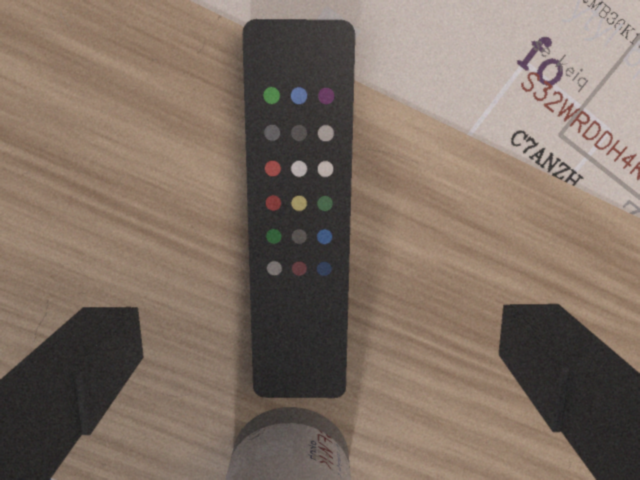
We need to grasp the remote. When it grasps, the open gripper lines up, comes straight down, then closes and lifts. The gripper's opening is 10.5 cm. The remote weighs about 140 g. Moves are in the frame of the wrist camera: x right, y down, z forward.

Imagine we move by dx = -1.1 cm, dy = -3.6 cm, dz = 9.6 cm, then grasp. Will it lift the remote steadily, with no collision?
Yes

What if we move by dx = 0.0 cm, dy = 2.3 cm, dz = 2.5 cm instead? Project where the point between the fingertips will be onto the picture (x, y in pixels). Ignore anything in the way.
(320, 383)

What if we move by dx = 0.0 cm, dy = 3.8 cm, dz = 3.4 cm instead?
(320, 420)

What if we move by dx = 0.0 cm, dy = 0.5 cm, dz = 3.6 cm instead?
(320, 325)

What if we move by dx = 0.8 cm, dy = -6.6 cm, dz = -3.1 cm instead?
(355, 68)
